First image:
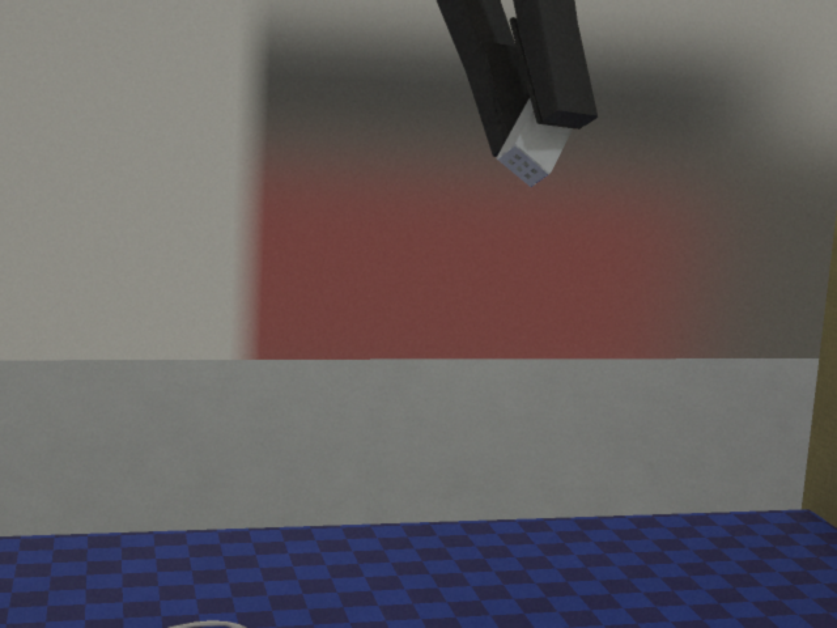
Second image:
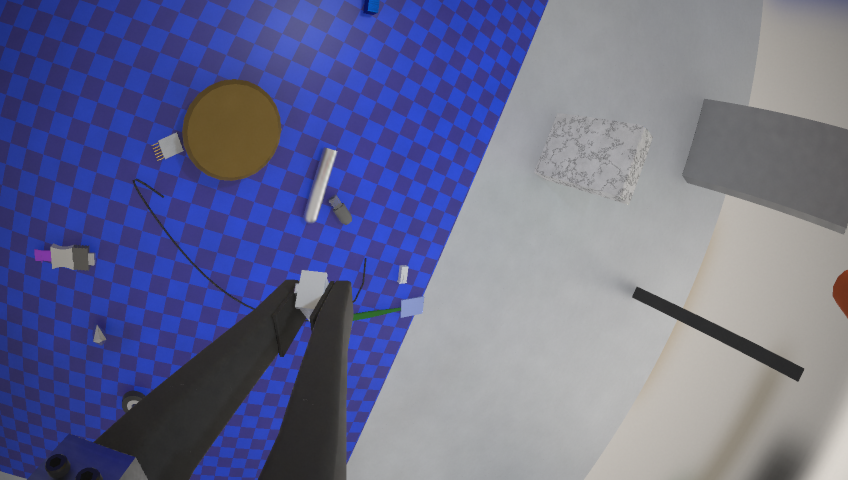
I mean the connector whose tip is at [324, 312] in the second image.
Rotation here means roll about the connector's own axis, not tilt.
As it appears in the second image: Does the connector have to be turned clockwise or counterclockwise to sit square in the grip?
counterclockwise
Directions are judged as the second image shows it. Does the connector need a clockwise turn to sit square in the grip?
no
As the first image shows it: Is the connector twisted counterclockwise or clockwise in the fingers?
counterclockwise
